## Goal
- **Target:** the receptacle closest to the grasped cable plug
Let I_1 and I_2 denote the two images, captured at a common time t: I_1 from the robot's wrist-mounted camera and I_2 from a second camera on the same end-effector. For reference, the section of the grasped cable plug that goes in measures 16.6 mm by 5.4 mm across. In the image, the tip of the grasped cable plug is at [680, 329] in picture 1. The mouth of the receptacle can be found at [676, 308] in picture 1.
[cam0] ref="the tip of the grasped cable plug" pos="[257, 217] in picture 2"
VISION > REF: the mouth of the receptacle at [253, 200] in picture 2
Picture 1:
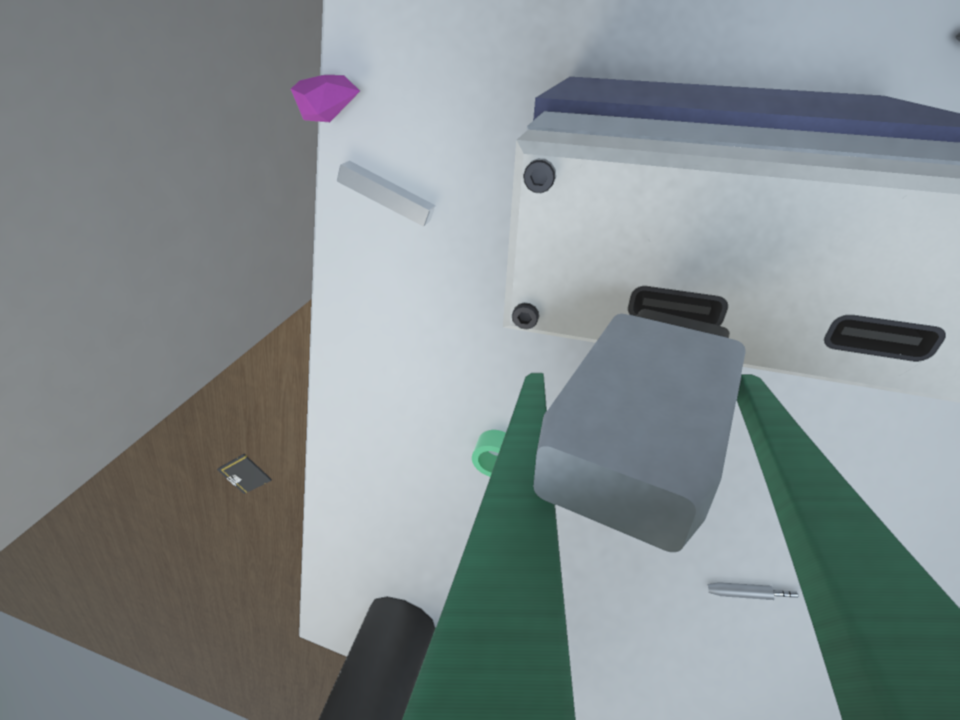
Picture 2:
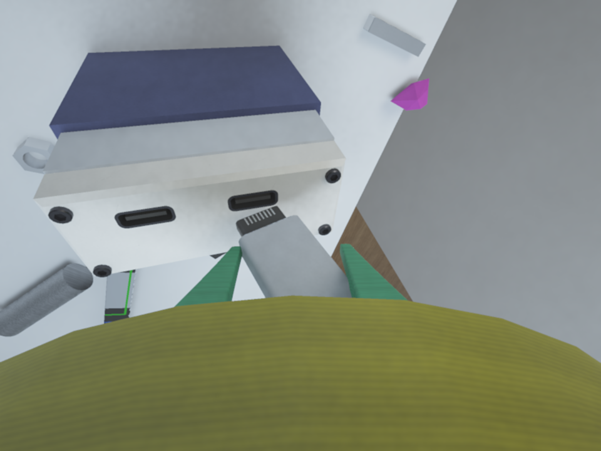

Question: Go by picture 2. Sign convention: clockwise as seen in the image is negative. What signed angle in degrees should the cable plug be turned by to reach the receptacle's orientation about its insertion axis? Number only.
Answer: -2
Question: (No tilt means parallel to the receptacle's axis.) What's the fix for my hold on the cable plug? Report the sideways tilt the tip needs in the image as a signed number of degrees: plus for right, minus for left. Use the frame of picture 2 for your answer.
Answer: 14°
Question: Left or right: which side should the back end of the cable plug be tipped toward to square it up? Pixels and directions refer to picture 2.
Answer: Left
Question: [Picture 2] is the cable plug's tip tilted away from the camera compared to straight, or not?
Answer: no
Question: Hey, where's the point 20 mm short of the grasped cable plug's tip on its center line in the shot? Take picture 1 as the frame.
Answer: [657, 382]
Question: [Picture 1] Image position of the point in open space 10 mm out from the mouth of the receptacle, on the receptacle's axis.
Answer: [680, 331]
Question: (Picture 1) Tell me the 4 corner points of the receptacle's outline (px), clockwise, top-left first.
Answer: [637, 289], [724, 301], [715, 326], [631, 313]
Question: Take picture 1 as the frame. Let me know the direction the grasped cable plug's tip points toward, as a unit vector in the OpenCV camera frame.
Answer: [0.49, -0.47, 0.73]
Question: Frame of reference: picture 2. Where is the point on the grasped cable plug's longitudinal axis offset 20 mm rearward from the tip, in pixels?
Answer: [284, 257]
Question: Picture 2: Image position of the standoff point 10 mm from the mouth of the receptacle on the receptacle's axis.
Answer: [258, 219]
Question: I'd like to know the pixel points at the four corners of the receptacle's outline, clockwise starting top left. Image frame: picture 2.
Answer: [229, 198], [275, 191], [275, 203], [231, 210]
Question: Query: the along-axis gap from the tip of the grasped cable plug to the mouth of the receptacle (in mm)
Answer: 9.1
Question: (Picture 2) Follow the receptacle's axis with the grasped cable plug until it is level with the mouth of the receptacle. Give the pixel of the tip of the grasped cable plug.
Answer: [253, 200]
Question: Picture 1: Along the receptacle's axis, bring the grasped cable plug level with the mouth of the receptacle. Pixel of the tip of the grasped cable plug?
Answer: [677, 308]
